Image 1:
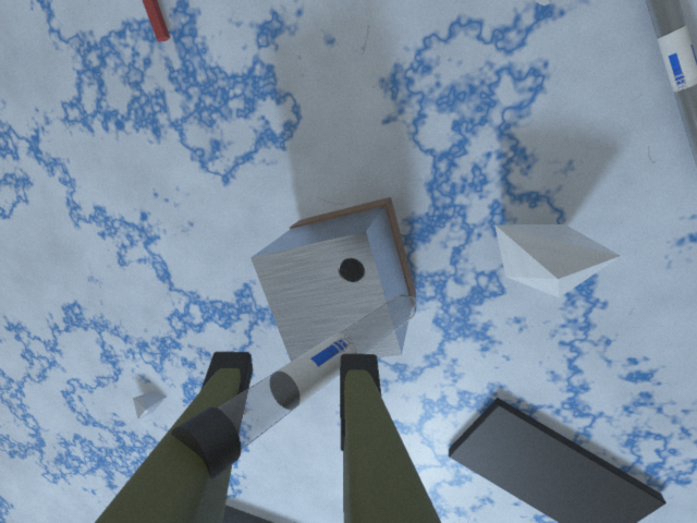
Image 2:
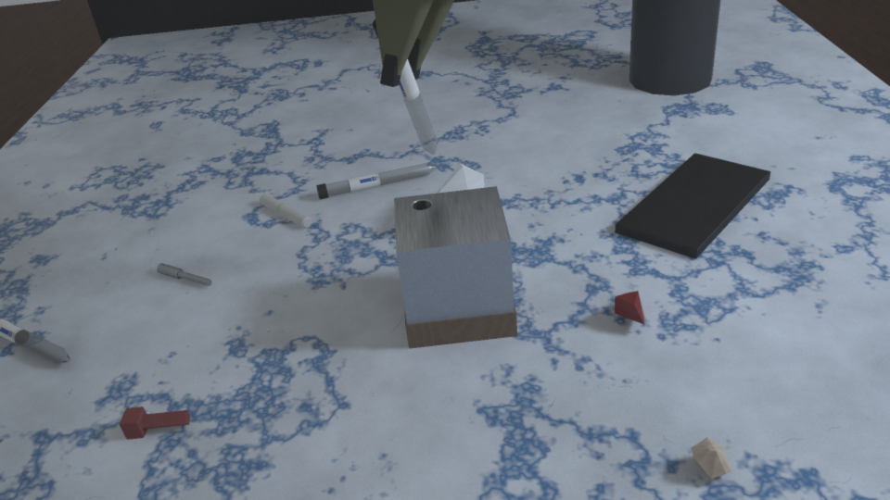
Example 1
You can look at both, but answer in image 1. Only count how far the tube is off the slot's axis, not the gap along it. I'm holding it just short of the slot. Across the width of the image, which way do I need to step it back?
To the left.

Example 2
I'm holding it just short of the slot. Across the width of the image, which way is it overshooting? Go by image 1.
To the right.

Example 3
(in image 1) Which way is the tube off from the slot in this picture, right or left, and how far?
Right, 28.5 mm

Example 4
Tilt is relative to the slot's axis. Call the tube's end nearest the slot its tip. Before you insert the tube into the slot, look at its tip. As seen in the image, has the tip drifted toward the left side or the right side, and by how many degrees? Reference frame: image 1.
The right side, 21 degrees
